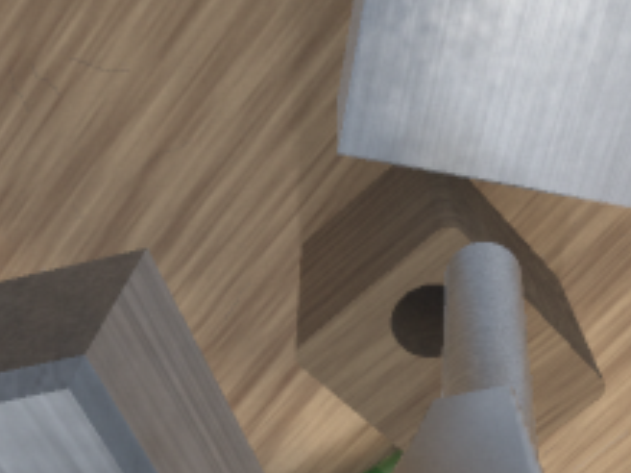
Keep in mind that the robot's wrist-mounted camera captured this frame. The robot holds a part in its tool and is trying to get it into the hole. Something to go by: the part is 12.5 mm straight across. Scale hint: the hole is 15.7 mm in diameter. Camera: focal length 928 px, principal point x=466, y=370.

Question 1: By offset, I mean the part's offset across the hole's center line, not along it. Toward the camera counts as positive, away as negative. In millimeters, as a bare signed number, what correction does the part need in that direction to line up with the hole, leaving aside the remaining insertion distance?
-13.4
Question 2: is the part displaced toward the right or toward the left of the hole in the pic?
toward the right
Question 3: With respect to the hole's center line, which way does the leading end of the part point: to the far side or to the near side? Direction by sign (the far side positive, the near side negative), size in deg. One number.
-1.4
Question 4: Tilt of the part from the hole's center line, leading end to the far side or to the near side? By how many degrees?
near side, 1.4 degrees
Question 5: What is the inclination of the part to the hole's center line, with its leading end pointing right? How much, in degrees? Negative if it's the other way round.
+7.4
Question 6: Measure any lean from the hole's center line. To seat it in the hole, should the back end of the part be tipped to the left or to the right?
right
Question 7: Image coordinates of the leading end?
x=483, y=275
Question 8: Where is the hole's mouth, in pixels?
x=433, y=321
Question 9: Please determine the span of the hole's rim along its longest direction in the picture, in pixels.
85 px
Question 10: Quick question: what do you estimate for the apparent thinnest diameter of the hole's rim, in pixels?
73 px
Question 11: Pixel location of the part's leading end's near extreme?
x=476, y=242
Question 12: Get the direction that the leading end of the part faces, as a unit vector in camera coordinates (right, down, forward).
[0.00, -0.59, 0.81]
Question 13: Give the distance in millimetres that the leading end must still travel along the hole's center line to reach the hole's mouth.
11.8 mm
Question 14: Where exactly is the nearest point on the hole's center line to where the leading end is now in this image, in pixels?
x=439, y=356
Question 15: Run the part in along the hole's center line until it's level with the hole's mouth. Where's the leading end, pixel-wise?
x=474, y=244
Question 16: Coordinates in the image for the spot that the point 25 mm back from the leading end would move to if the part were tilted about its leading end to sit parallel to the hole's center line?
x=507, y=356
